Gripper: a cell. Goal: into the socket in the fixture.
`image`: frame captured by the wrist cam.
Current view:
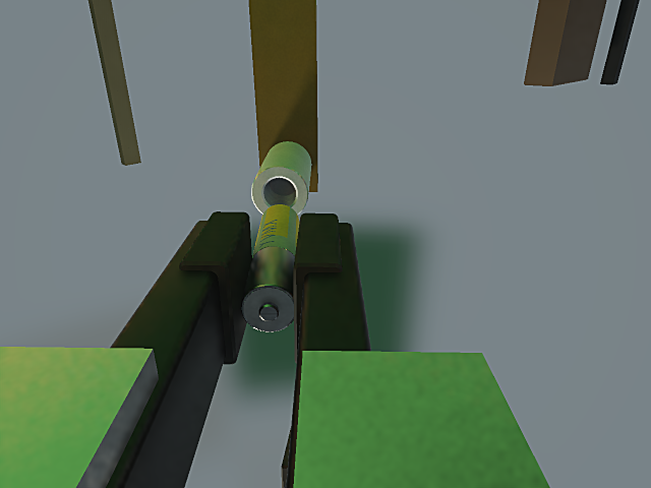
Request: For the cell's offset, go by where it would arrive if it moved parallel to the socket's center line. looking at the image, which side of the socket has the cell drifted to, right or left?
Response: right

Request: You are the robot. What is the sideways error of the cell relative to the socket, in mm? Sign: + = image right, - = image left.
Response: +2.4 mm

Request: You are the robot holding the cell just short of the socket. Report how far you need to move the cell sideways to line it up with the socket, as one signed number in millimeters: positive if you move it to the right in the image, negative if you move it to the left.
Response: -2.4 mm

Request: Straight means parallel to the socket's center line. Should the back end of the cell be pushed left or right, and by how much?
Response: Left, 2°

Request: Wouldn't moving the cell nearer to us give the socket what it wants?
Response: No

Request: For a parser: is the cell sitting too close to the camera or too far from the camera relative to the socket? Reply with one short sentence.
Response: It is too close to the camera.

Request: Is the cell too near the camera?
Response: Yes
